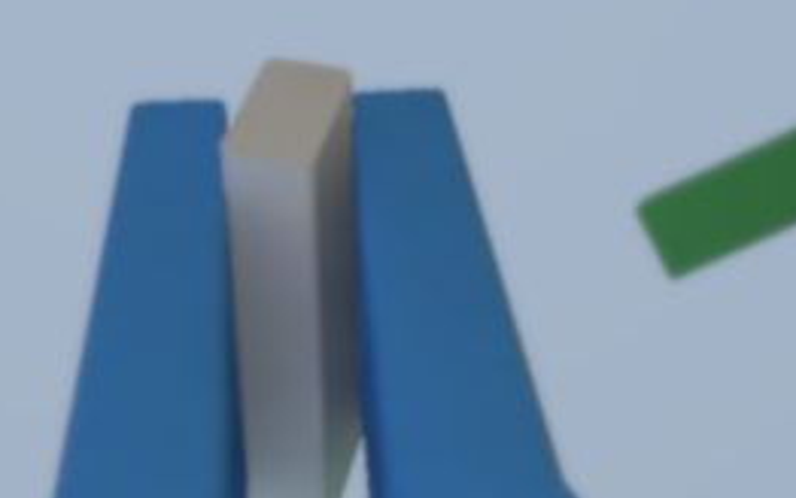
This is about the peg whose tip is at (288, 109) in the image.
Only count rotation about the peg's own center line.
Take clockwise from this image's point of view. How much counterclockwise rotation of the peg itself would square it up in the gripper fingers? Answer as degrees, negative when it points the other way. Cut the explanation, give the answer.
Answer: 19
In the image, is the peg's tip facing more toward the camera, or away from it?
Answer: Toward
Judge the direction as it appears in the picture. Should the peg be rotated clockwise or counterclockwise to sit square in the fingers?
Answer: Counterclockwise
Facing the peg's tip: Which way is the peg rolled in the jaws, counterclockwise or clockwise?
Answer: Clockwise
